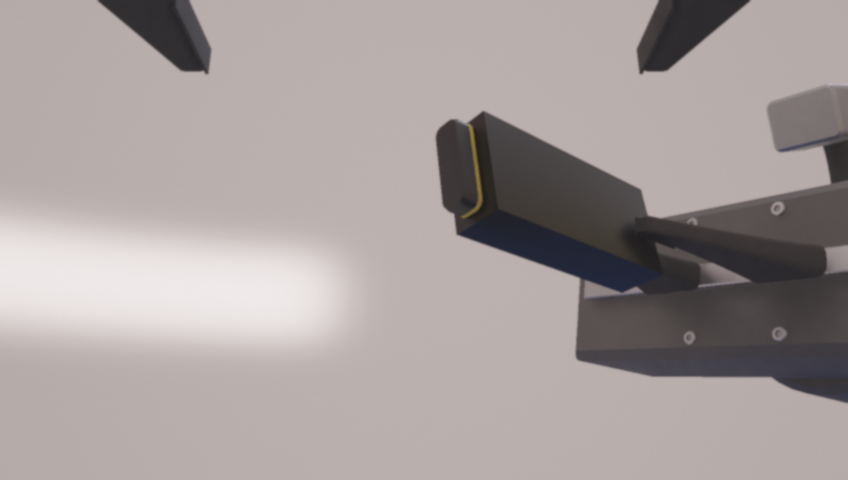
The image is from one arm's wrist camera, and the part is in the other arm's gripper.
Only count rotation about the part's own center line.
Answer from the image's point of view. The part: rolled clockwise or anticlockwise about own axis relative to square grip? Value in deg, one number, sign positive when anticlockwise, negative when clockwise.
18
